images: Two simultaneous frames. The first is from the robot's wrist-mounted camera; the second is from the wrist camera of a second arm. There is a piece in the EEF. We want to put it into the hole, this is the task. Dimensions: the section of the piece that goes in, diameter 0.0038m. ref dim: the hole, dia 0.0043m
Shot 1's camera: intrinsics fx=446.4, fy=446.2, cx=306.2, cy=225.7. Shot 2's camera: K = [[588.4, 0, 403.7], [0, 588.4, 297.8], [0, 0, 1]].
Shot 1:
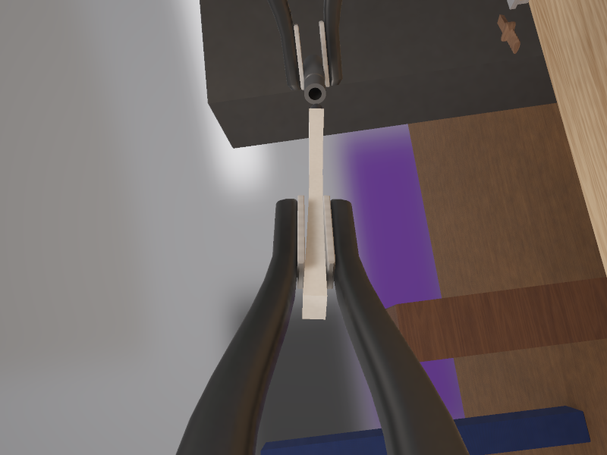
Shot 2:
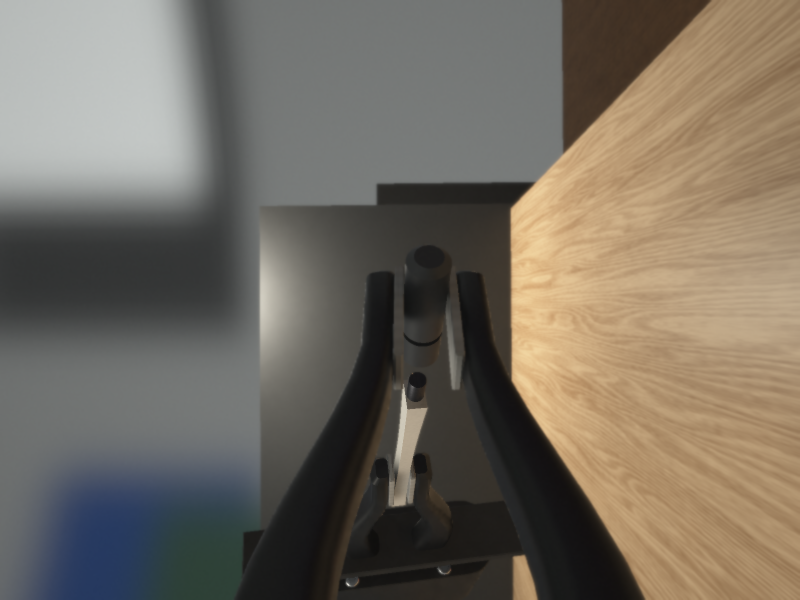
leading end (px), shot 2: (417, 379)
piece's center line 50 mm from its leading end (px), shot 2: (402, 465)
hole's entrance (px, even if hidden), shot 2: (419, 351)
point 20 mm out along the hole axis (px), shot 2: (415, 400)
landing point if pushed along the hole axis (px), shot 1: (315, 93)
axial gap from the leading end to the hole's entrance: 11 mm
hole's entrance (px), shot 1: (315, 93)
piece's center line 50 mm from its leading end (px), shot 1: (315, 215)
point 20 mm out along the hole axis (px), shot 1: (316, 123)
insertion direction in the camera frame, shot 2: [0.03, -0.60, -0.80]
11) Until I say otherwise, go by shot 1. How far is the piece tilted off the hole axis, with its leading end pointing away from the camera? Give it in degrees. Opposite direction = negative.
-1
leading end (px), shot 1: (316, 109)
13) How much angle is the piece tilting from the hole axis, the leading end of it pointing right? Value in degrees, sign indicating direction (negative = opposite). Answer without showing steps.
2
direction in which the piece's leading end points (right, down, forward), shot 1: [0.02, -0.67, 0.74]
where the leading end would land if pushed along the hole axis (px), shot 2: (420, 351)
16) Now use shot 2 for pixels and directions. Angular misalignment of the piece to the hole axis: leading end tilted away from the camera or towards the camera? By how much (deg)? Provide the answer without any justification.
towards, 1 degree
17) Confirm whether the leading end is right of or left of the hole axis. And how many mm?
0 mm
